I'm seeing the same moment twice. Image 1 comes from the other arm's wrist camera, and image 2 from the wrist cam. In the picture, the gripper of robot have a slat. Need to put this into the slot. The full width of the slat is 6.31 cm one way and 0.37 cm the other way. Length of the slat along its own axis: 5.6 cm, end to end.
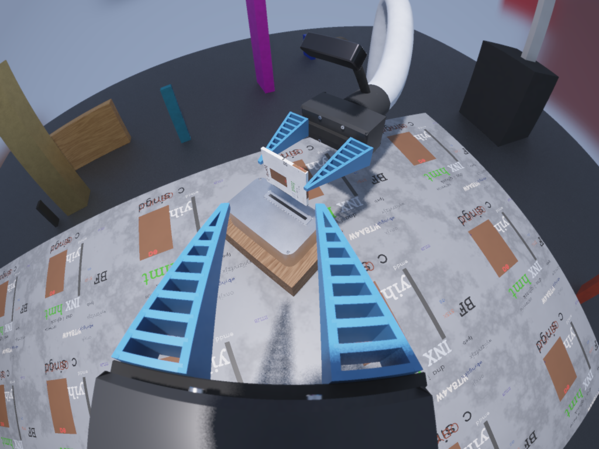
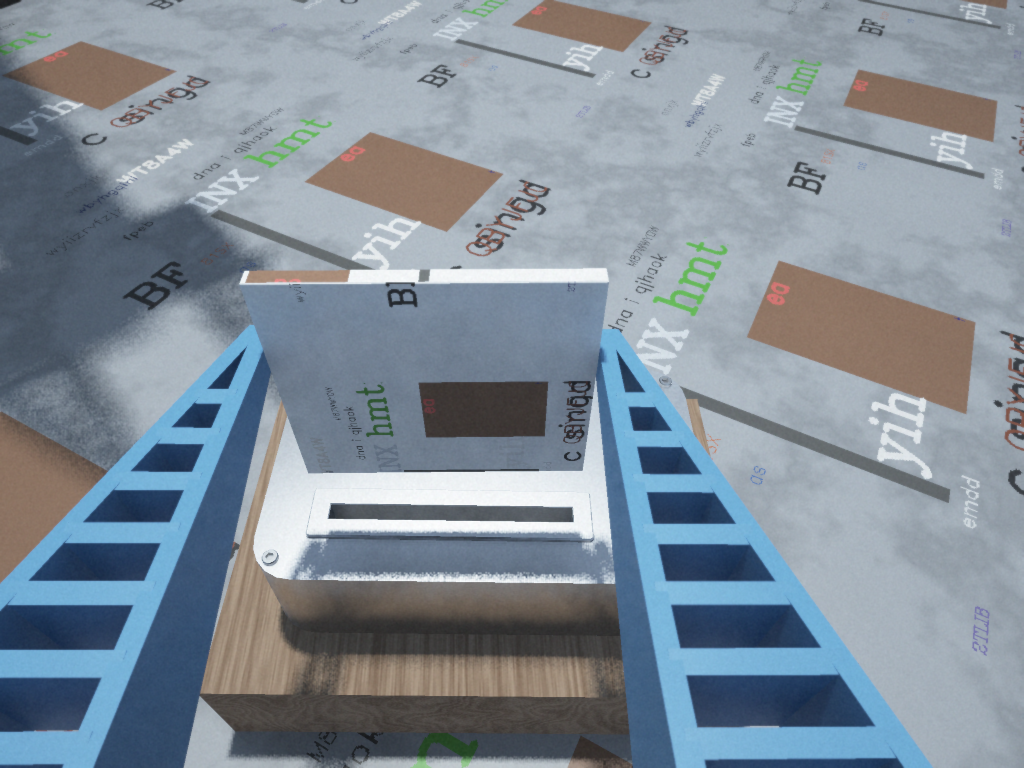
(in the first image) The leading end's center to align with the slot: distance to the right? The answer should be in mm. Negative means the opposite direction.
-2.0

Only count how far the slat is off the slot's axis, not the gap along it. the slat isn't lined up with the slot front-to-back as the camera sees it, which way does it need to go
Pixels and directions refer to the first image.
forward, toward the camera

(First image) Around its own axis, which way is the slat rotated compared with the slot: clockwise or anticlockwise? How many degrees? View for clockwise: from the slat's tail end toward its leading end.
anticlockwise, 1°

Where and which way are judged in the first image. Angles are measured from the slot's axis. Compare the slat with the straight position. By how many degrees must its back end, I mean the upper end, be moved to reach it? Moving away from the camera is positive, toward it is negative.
+2°

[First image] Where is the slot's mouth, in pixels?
(287, 206)

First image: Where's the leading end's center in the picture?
(287, 192)

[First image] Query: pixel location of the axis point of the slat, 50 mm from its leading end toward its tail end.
(283, 162)

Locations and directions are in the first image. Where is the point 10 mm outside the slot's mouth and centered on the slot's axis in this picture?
(286, 201)

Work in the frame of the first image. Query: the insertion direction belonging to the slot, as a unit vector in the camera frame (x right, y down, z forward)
[0.04, 0.55, 0.83]

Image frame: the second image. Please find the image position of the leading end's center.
(446, 466)

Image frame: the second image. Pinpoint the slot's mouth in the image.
(451, 512)

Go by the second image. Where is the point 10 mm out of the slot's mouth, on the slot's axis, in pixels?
(450, 492)

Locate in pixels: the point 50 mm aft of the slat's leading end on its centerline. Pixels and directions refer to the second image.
(428, 300)

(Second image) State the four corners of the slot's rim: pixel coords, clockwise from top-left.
(331, 503), (572, 507), (573, 521), (328, 518)

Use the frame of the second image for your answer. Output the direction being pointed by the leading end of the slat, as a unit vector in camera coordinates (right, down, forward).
[0.00, 0.68, 0.74]

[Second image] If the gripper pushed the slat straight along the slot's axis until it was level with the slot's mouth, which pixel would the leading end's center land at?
(450, 521)

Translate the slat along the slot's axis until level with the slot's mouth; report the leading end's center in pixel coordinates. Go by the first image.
(288, 205)
